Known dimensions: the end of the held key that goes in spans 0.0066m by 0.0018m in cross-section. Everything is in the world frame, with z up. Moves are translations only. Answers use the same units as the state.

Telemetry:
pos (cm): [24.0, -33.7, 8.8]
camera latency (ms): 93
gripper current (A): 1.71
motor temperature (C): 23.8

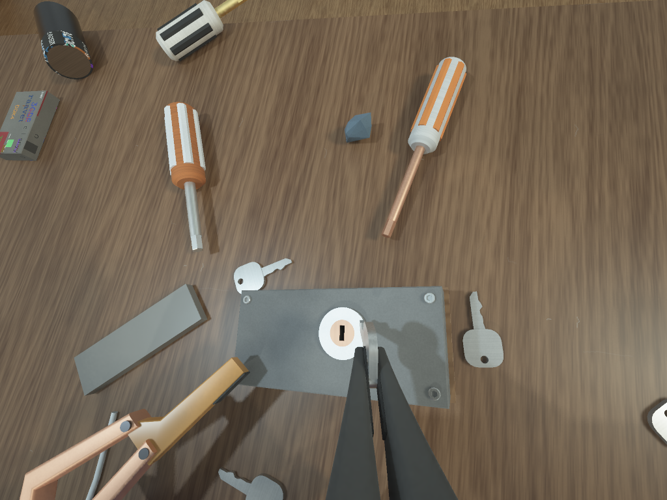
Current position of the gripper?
[24.0, -33.7, 8.8]
